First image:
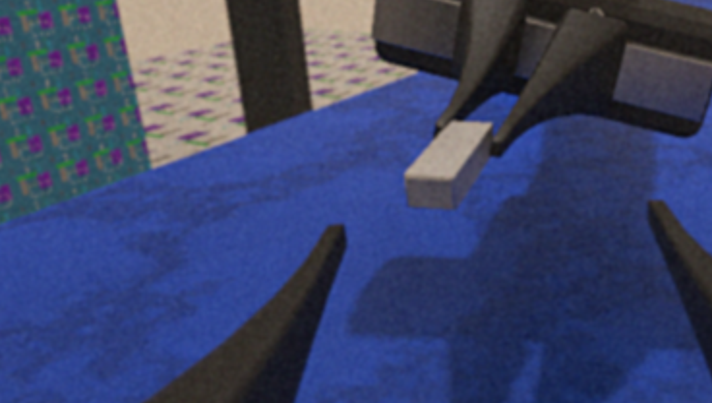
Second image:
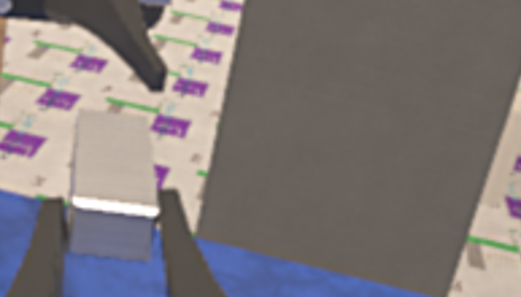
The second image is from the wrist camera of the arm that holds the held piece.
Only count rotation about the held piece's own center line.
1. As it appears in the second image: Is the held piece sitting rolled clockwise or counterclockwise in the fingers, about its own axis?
Clockwise
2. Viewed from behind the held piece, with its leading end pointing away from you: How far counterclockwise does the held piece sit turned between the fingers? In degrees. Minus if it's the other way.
-13
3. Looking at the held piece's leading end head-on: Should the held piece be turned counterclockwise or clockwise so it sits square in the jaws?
Clockwise
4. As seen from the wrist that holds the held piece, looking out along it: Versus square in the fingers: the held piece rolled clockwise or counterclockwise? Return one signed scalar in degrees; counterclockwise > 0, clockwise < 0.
-13
